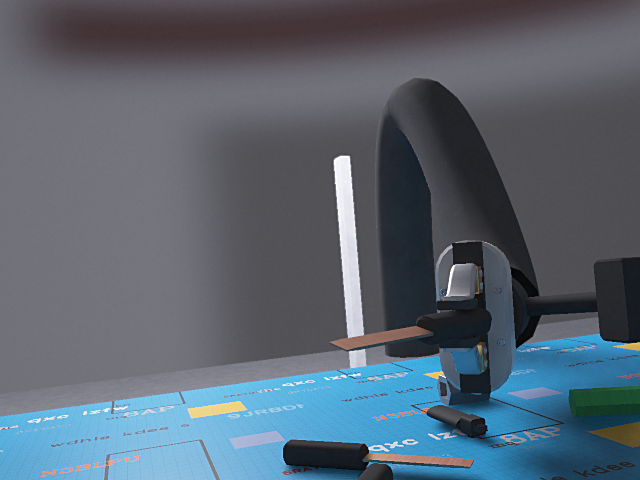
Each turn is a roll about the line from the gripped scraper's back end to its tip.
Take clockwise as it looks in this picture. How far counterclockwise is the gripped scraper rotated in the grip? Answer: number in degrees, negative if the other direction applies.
-15

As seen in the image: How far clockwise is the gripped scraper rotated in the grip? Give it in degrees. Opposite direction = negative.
15

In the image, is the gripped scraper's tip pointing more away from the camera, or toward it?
toward

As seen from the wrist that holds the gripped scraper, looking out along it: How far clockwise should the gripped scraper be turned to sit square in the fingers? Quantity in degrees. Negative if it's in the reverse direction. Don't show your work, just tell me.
15
